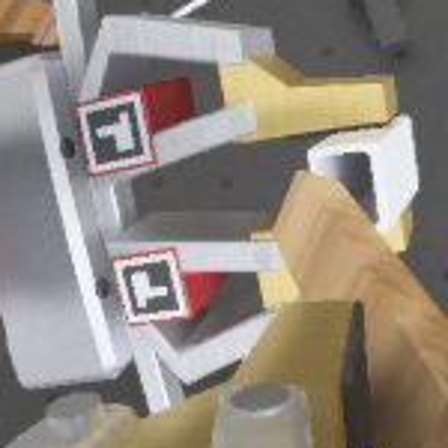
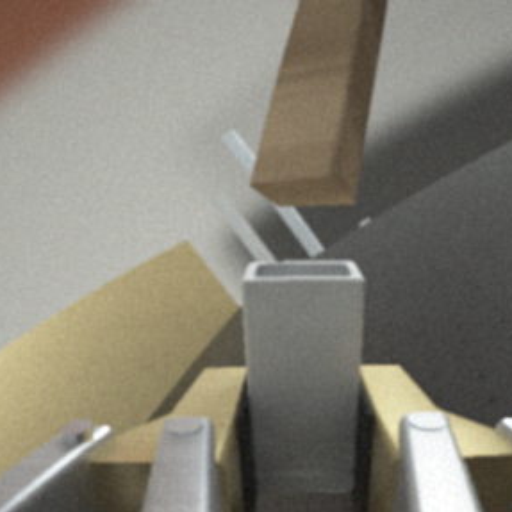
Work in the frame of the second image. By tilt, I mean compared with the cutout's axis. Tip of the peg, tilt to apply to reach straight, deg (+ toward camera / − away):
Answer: -27°
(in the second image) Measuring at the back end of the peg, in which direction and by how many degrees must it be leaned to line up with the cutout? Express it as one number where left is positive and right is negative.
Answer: +10°
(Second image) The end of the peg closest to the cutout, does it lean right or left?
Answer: It leans left.
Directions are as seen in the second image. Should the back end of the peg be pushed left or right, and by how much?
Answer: Left, 10°
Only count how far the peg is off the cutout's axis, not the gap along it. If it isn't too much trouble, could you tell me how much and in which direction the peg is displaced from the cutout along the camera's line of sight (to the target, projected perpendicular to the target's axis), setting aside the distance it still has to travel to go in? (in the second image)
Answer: 5 mm toward the camera
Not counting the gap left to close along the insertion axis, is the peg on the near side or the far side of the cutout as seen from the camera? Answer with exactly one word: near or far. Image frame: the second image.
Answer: near
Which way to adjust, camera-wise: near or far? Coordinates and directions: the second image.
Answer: Far.
